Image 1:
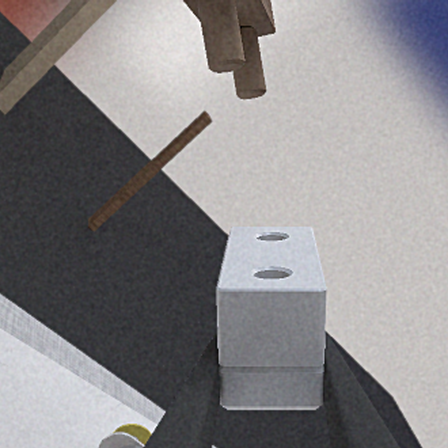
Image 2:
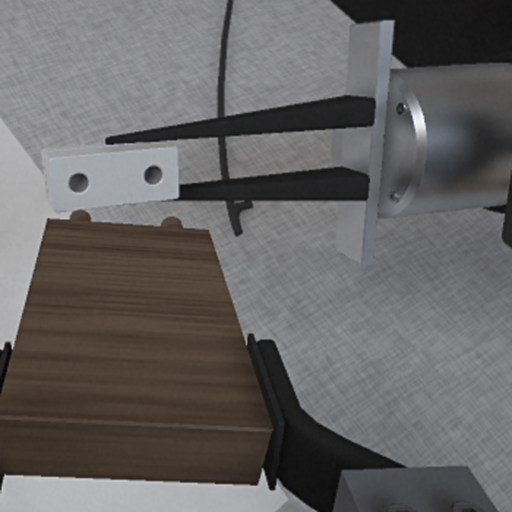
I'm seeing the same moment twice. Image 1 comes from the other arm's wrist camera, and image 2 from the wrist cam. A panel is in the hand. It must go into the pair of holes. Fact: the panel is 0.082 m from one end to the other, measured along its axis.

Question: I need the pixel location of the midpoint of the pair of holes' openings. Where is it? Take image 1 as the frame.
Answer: [271, 252]

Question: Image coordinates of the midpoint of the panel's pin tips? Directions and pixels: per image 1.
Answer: [241, 83]

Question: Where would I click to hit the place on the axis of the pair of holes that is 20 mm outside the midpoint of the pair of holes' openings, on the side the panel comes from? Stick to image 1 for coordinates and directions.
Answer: [271, 151]

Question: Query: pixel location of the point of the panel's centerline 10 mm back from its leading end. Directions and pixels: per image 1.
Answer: [231, 29]

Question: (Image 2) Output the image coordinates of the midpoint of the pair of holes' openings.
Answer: [117, 179]

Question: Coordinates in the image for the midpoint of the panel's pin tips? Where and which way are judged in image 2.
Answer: [126, 222]

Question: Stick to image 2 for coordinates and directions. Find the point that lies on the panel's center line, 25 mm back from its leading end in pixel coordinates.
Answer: [127, 266]

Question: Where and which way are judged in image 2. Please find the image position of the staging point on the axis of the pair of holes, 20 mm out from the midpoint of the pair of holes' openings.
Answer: [132, 192]

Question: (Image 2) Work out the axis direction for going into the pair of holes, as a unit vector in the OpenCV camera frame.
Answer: [-0.26, -0.26, 0.93]

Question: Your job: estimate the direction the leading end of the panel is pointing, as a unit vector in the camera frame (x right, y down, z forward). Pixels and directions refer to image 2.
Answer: [-0.02, -0.44, 0.90]

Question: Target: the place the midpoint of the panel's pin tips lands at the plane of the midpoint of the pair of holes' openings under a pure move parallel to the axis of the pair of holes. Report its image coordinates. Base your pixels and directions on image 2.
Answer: [102, 197]

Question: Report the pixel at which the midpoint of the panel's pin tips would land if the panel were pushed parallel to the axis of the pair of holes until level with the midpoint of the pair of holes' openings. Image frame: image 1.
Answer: [243, 245]

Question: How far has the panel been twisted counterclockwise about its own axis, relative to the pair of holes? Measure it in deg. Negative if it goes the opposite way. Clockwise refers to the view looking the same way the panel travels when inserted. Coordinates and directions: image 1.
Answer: -6

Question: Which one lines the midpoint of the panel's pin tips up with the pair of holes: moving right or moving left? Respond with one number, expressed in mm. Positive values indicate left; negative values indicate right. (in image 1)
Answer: -5.7

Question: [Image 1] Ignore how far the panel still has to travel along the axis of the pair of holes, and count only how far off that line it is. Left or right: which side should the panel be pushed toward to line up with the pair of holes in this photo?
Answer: right

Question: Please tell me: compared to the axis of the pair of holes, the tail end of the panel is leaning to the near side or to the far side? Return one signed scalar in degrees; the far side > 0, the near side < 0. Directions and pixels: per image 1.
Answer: 15

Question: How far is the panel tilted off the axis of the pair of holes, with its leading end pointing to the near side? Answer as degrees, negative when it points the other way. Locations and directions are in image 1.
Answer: 15

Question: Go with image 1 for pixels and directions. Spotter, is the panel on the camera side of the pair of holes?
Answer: No

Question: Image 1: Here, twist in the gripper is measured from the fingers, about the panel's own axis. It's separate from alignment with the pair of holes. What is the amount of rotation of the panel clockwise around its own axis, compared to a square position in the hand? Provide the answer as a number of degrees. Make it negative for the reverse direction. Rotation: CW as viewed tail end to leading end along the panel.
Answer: 6

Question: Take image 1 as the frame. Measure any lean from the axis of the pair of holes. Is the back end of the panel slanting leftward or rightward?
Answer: It slants leftward.
